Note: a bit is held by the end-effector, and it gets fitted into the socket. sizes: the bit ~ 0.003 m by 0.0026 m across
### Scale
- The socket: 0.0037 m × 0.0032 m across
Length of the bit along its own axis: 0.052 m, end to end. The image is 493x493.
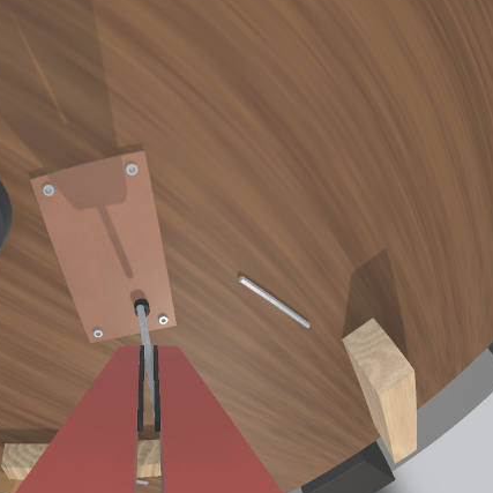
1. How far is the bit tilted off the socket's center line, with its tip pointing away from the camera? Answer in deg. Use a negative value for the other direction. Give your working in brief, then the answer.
If it were straight, the bit would be seen about 36° from end-on
It's seen about 36° from end-on
Its tail end leans 36 - 36 = 0°
Answer: 0
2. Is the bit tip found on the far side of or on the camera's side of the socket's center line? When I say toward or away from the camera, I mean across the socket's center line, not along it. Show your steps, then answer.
Tip at [140, 307], socket at [142, 311]
Gap along the axis ≈ 4.2 mm
Pushed straight in, it lands at [139, 301]
Its miss has a component of 10.5 px towards the camera
Scale that way ≈ 2.03 px/mm
Offset = 10.5 / 2.03 = 5.2 mm
Answer: Camera's side
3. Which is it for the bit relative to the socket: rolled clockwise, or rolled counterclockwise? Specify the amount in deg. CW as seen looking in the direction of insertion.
Unclear from this view: somewhere between 28 degrees clockwise and 17 degrees counterclockwise. A closer look or another angle would help.
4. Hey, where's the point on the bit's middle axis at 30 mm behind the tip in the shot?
[149, 362]
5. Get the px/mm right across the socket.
2.5
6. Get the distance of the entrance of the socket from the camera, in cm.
13.7 cm
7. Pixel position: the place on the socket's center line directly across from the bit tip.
[143, 317]
